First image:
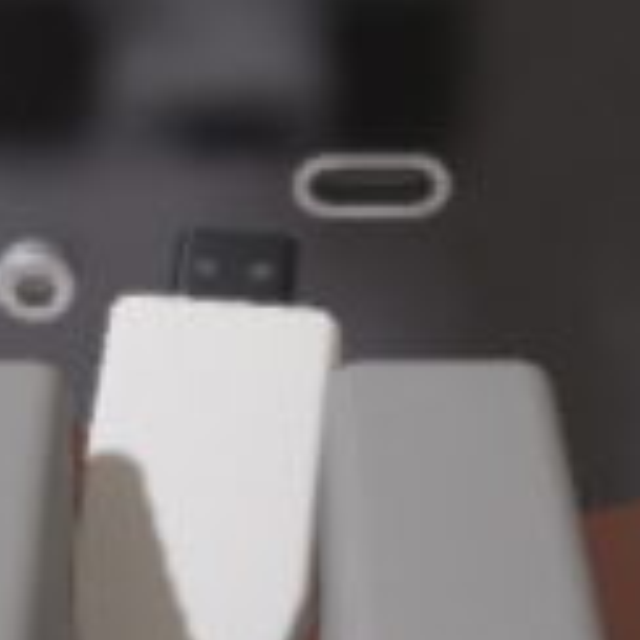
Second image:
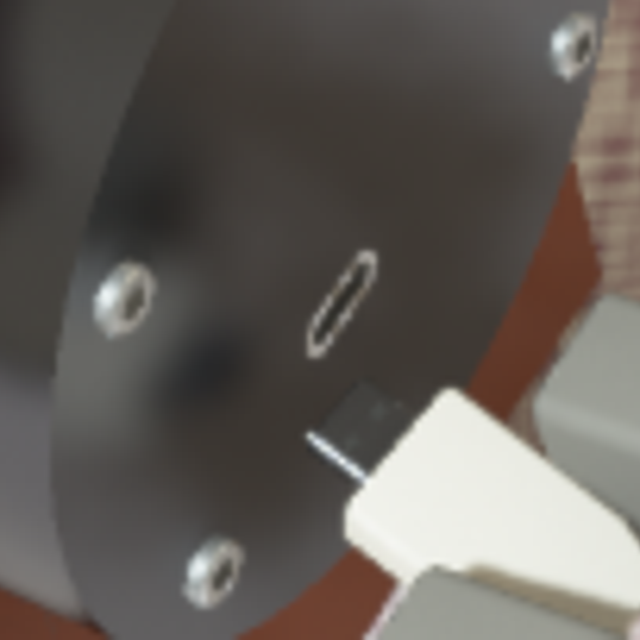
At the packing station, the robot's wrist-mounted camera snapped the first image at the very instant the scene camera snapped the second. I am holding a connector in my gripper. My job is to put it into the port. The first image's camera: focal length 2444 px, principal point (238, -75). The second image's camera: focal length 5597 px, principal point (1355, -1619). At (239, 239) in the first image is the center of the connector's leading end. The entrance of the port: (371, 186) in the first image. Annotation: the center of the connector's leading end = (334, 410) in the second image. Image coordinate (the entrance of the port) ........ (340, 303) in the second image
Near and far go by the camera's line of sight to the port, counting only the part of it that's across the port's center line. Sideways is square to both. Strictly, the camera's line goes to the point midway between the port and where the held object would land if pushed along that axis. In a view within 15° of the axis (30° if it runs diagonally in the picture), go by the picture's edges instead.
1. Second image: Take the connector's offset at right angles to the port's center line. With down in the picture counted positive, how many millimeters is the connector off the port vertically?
8.5 mm
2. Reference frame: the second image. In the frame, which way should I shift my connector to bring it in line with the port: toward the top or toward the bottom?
top
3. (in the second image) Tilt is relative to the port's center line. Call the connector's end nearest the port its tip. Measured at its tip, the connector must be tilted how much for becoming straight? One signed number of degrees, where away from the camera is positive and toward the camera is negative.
+13°
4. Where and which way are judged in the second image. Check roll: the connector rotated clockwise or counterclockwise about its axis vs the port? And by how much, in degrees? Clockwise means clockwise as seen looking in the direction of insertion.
0°
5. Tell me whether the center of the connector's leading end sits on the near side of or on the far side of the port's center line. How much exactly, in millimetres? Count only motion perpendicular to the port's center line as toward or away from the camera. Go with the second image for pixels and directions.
3.6 mm to the near side
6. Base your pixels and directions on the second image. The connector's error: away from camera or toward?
Toward the camera.
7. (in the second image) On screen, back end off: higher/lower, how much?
Lower, 14°
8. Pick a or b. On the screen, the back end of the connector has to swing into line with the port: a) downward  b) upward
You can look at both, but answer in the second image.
b
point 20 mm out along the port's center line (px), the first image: (386, 373)
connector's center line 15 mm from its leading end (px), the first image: (212, 433)
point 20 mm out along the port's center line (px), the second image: (526, 380)
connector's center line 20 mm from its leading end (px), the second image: (509, 547)
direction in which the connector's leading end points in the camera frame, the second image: [-0.82, -0.51, 0.26]
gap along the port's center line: 5.4 mm
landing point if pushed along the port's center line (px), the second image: (284, 389)
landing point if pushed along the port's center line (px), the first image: (239, 192)
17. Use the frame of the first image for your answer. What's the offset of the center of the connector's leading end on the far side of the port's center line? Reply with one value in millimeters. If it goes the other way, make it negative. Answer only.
+0.1
